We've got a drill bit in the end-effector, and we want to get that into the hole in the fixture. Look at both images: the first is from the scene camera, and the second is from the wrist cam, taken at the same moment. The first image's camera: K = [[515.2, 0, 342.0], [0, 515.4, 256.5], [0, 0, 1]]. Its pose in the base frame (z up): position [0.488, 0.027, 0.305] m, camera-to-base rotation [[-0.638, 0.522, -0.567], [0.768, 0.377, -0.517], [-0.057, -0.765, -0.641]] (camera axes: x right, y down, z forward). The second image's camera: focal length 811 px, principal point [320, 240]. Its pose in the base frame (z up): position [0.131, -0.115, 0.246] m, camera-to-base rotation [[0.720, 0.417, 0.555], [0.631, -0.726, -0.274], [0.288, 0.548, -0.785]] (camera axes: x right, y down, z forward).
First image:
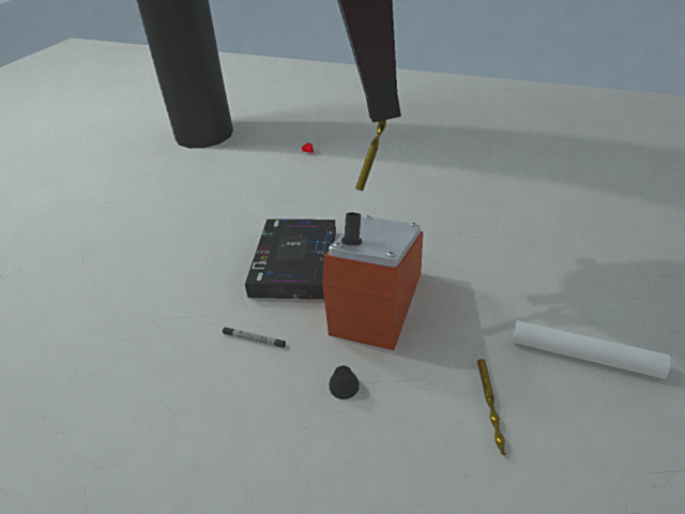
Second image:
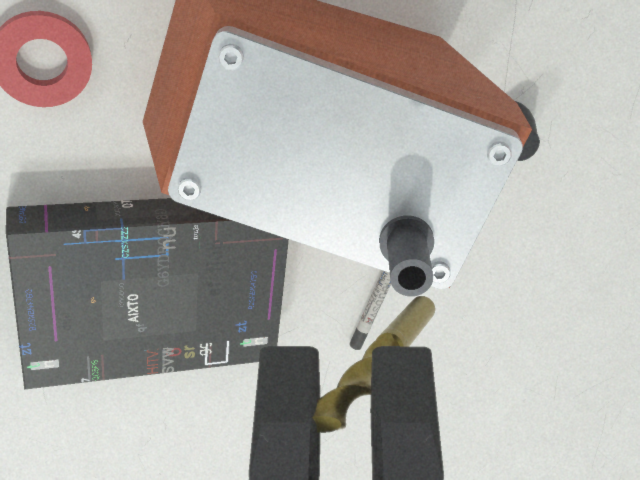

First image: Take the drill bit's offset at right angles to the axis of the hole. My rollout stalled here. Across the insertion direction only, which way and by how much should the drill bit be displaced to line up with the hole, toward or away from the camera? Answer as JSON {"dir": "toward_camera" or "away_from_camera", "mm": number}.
{"dir": "away_from_camera", "mm": 1.0}
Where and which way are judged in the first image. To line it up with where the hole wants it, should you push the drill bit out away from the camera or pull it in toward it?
Push out
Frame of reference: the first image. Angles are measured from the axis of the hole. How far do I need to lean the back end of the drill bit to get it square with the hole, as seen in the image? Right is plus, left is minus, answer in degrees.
-15°
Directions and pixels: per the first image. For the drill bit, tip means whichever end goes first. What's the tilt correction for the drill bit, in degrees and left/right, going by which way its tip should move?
15° right
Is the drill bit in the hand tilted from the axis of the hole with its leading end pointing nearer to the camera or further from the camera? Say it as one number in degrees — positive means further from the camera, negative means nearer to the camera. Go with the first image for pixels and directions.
-20
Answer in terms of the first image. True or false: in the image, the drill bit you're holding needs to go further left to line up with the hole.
True
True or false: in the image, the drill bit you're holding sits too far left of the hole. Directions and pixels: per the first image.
False
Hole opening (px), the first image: [353, 214]
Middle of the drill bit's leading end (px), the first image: [359, 190]
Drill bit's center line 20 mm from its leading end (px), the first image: [368, 162]
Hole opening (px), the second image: [411, 278]
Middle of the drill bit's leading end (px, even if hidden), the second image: [423, 307]
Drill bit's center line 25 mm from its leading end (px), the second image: [396, 338]
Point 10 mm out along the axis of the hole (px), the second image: [414, 299]
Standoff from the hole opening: 17.7 mm
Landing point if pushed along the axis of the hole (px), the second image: [416, 269]
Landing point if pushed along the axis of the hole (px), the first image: [357, 215]
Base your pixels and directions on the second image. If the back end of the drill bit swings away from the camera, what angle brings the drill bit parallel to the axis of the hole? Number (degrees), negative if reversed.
+20
